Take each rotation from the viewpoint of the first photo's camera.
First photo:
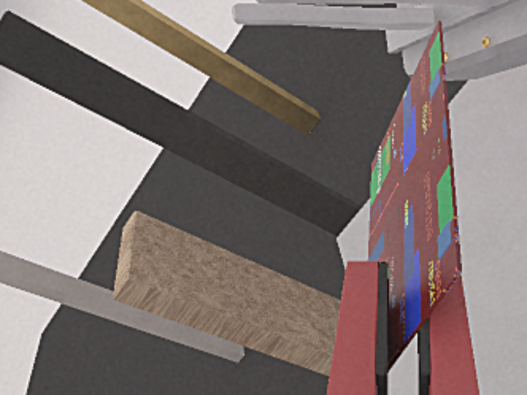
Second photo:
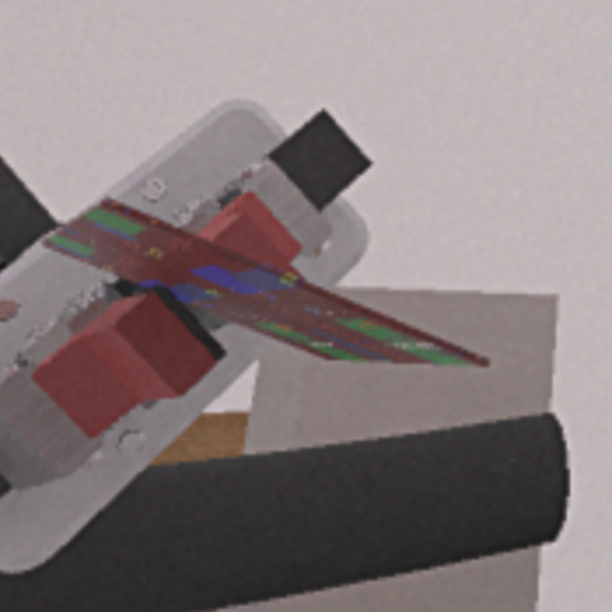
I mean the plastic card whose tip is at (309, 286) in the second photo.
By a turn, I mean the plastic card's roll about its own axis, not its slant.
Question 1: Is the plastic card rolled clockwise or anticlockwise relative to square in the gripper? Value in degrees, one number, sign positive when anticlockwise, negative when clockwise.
-21

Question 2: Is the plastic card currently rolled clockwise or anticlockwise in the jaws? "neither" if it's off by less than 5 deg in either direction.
Clockwise
